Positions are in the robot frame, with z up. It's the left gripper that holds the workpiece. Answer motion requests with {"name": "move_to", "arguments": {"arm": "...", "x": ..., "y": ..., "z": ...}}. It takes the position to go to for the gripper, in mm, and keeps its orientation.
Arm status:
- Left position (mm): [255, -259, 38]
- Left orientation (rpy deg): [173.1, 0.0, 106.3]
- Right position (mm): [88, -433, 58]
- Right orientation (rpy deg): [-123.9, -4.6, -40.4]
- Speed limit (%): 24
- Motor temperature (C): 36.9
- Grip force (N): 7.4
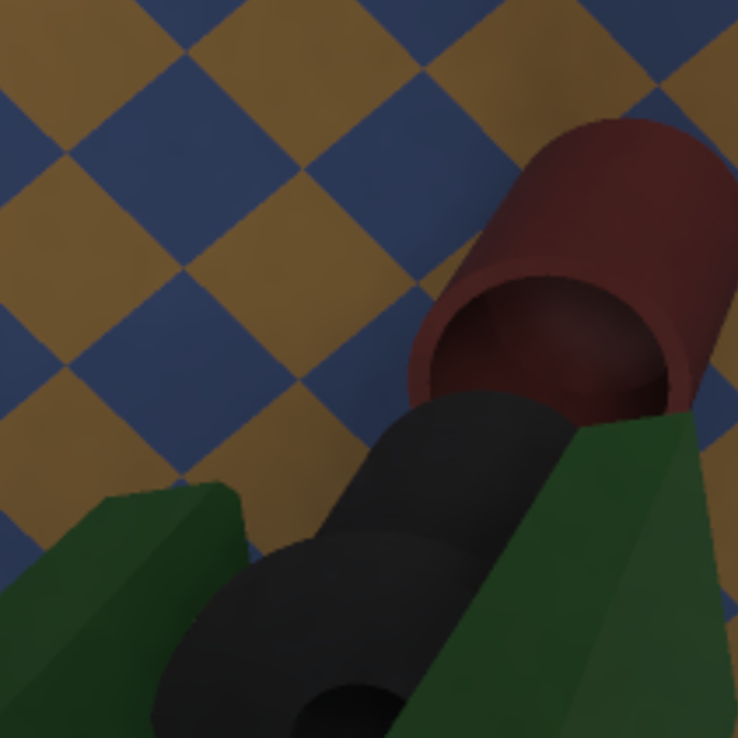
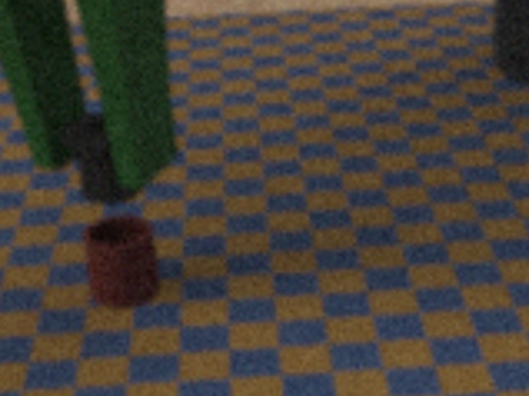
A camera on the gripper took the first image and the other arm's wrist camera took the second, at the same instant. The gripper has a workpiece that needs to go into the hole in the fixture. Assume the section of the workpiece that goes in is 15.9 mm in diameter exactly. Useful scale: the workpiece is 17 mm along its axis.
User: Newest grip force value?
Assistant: 7.4 N
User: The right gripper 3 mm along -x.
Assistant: {"name": "move_to", "arguments": {"arm": "right", "x": 85, "y": -433, "z": 58}}
